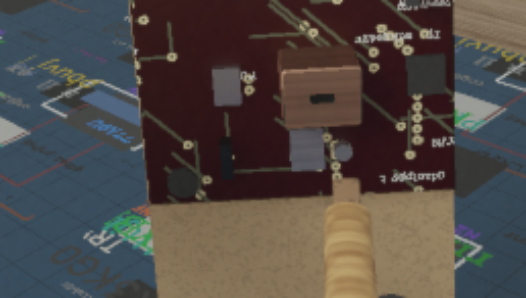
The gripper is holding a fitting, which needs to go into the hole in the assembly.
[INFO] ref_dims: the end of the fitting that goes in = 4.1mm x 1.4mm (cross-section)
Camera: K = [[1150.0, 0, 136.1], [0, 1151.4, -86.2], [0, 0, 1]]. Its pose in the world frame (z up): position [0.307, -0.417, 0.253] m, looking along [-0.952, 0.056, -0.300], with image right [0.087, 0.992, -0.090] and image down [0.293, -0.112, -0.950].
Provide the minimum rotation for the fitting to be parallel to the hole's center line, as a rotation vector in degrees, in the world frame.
[0, 0, 6]
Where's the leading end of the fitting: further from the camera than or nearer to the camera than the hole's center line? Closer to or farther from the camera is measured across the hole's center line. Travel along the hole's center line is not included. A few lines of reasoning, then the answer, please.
Tip at (346, 182), hole at (322, 98)
Gap along the axis ≈ 41.9 mm
Pushed straight in, it lands at (319, 65)
Its miss has a component of 32.9 px nearer to the camera
Scale that way ≈ 4.76 px/mm
Offset = 32.9 / 4.76 = 6.9 mm
=> nearer
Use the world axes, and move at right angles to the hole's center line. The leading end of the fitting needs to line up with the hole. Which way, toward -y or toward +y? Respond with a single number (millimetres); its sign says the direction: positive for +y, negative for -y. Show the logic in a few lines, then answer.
Move to the right ≈ -0.8 mm, along [0.14, 0.98, 0.16]
Move further from the camera ≈ 6.9 mm, along [0.02, 0.16, -0.99]
y: -0.8 × 0.98 + 6.9 × 0.16 = 0.3 mm
=> +0.3
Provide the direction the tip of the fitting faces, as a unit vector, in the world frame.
[-0.97, 0.24, 0.00]
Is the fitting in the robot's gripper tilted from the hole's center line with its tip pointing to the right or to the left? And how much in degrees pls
6 degrees right
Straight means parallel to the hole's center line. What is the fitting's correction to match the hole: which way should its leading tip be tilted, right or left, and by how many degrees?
Left, 6 degrees
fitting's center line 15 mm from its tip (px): (348, 237)
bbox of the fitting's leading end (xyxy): [332, 178, 359, 186]
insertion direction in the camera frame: [0.05, -0.31, 0.95]
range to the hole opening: 22.6 cm
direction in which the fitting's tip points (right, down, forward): [0.15, -0.31, 0.94]
